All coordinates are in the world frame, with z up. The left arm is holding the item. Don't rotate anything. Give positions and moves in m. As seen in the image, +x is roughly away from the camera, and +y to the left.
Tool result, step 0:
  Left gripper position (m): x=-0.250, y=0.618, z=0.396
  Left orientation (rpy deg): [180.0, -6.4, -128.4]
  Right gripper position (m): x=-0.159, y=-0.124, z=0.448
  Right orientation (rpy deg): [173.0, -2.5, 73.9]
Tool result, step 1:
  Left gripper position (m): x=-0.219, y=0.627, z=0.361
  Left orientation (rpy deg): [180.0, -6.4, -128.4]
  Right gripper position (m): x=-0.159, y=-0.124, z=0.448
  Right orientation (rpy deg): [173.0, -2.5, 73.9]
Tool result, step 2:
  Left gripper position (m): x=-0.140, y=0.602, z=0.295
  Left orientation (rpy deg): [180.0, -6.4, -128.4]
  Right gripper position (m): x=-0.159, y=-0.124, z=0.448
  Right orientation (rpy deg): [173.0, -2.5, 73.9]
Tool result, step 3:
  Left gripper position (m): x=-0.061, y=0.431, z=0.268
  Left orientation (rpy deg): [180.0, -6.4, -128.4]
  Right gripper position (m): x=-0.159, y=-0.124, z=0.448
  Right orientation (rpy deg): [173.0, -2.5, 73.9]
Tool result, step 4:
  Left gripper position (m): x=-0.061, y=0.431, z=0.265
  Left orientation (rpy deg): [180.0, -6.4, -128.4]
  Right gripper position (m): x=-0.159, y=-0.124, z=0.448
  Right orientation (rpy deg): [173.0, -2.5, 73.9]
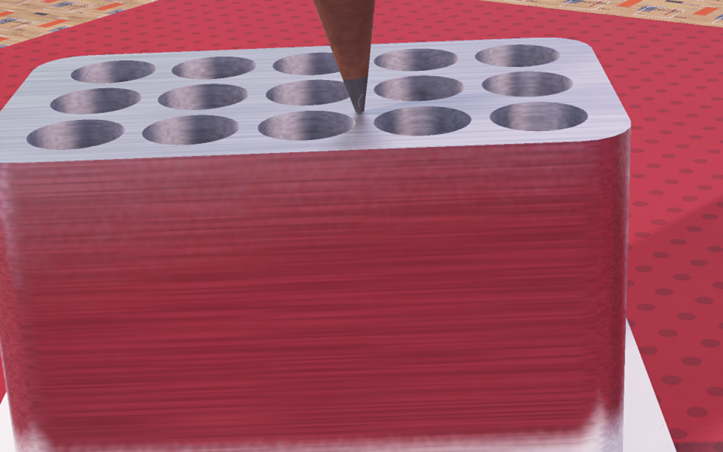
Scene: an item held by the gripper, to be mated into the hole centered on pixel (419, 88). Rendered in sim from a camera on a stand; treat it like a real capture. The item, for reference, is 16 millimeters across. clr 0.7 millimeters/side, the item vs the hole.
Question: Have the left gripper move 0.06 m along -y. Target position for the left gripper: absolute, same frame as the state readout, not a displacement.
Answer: x=-0.061, y=0.371, z=0.265
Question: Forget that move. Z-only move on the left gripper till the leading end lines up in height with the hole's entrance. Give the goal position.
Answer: x=-0.061, y=0.431, z=0.265
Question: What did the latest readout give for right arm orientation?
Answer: [173.0, -2.5, 73.9]
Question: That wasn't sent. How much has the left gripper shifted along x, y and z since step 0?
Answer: x=0.189, y=-0.187, z=-0.131
